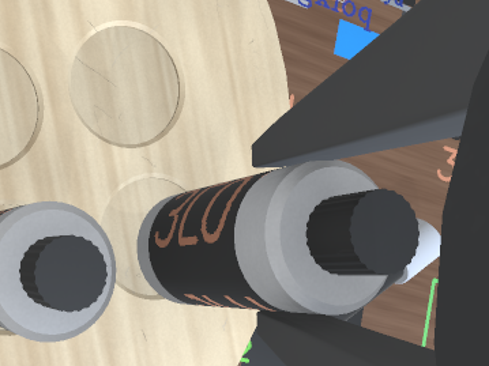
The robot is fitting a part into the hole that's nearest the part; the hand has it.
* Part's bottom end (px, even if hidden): (184, 249)
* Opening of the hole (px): (155, 236)
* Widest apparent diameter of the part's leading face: 96 px
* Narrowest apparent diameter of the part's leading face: 85 px
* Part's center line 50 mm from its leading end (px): (295, 239)
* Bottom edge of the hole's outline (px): (157, 295)
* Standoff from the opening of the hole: 0.0094 m
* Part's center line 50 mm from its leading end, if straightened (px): (295, 248)
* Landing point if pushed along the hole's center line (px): (169, 249)
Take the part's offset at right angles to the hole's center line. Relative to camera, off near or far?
Far
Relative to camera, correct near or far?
Near
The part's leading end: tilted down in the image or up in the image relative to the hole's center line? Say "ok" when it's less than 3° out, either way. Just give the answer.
ok
